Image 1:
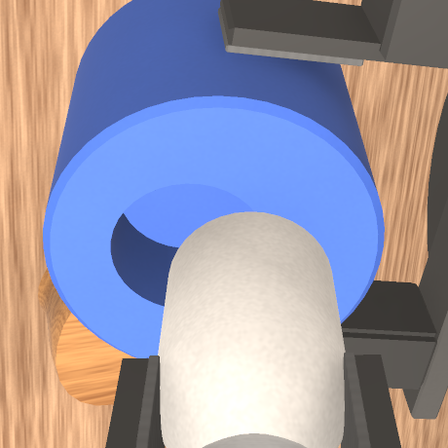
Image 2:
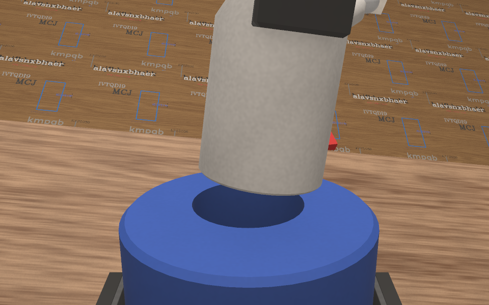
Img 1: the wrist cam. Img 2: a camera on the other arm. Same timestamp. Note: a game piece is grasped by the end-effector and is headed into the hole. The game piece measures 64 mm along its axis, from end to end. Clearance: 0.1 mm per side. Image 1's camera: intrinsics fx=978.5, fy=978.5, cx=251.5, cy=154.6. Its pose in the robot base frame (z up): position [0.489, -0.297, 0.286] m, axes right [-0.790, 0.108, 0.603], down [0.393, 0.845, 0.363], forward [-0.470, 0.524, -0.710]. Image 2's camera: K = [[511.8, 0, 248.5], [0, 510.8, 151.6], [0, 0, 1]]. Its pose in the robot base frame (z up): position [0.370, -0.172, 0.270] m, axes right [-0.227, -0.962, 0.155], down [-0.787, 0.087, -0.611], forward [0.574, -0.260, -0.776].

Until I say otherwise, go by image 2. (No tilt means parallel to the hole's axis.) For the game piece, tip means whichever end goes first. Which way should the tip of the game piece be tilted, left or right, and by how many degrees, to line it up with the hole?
Right, 7 degrees
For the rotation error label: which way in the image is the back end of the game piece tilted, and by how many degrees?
Right, 7°
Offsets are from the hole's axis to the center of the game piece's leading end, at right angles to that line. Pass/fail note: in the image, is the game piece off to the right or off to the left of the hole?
Off to the right
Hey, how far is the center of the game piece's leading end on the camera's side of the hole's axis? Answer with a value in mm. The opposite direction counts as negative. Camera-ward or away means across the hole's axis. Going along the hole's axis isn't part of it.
9.2
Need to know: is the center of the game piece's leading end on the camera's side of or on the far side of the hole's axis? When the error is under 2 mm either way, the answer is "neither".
Camera's side
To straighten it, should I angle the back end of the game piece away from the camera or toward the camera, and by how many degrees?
Toward the camera, 4 degrees
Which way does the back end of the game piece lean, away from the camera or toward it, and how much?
Away from the camera, 4 degrees.
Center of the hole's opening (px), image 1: [189, 249]
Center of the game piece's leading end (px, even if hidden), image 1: [250, 283]
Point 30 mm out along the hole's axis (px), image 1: [188, 381]
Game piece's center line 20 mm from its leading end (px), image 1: [251, 360]
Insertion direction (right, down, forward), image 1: [-0.05, -0.52, 0.85]
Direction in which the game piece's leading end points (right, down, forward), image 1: [-0.01, -0.40, 0.92]
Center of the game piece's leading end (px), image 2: [259, 174]
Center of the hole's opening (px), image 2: [248, 202]
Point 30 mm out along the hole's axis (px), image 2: [248, 71]
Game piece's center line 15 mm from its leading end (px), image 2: [270, 102]
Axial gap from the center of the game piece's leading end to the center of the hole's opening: 10.4 mm
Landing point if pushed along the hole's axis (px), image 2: [259, 220]
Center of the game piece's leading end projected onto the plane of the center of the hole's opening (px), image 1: [247, 243]
